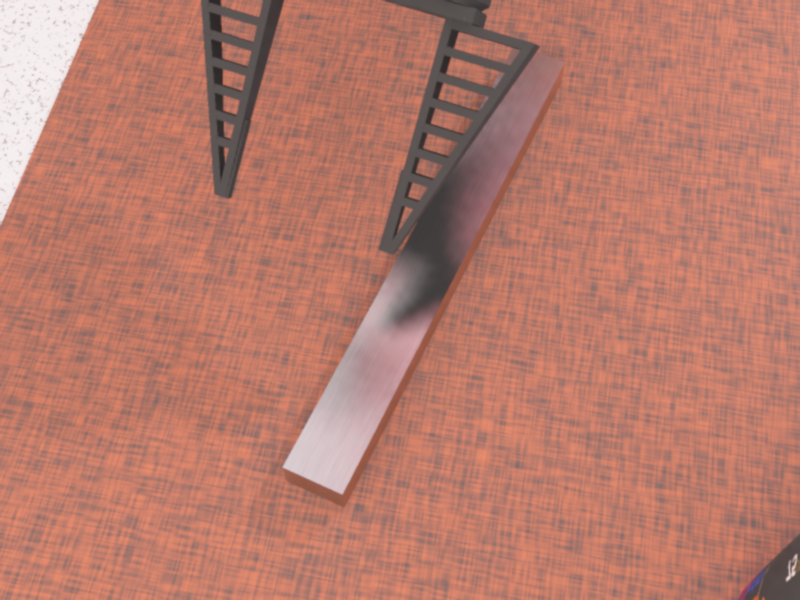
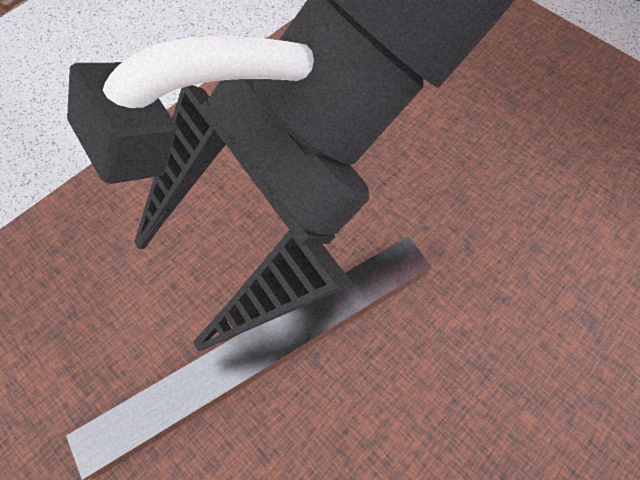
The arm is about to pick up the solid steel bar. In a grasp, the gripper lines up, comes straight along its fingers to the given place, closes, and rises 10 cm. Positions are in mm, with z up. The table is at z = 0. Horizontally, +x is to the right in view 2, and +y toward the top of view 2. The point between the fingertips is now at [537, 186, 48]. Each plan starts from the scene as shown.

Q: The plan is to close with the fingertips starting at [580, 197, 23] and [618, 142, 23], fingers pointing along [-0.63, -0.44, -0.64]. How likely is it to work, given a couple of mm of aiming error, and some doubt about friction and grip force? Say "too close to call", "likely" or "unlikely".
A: unlikely

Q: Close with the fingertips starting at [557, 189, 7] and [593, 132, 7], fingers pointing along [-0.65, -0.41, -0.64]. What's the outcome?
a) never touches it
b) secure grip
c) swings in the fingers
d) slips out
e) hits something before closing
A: b

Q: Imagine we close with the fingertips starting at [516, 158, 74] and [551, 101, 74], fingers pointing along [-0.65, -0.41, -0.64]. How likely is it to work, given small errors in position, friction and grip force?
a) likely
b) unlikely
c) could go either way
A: b

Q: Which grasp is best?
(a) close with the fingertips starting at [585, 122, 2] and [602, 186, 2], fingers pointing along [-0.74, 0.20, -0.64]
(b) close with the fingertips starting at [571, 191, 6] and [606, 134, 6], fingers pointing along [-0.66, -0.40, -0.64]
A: (b)

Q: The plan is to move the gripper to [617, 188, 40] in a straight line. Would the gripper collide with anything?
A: No

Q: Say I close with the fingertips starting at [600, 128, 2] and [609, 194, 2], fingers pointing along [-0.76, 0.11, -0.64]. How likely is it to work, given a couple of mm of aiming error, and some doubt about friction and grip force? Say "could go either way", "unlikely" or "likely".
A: unlikely

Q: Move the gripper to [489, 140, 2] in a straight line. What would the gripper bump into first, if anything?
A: The solid steel bar

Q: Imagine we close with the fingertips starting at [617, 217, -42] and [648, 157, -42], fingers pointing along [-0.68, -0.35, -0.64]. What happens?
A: A finger hits the table on the way in.
